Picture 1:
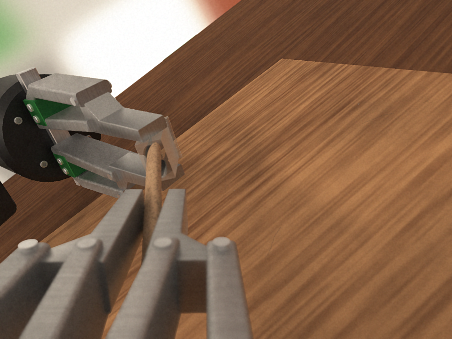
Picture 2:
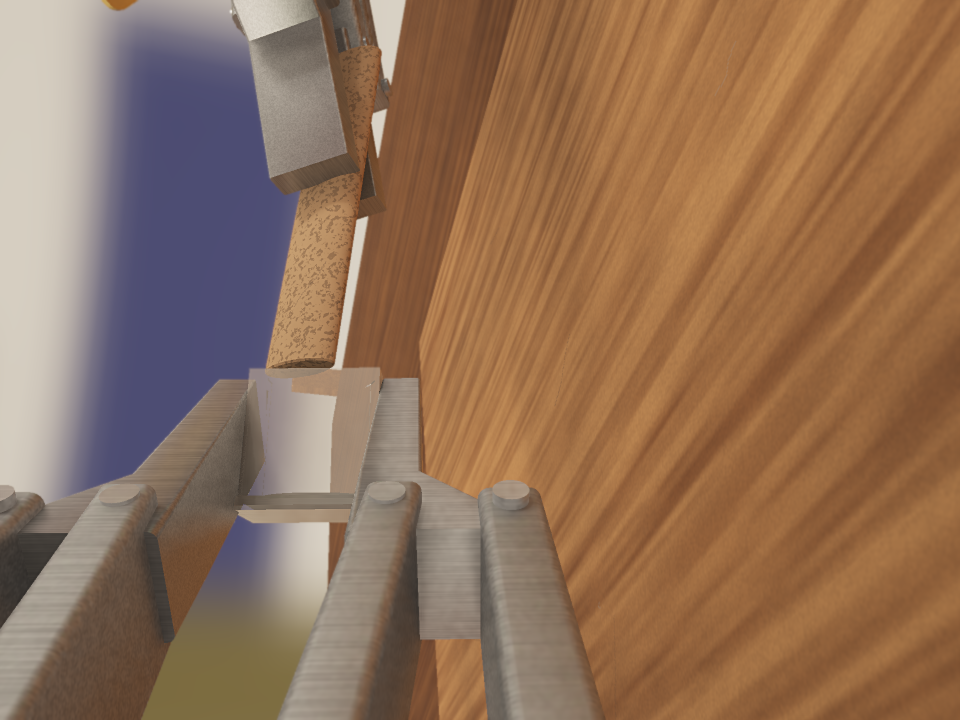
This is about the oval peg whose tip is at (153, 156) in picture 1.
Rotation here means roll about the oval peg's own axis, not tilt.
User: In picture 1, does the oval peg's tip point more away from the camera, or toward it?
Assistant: Away

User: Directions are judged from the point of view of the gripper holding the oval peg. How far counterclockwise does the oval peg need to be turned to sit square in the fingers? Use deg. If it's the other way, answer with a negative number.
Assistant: +15
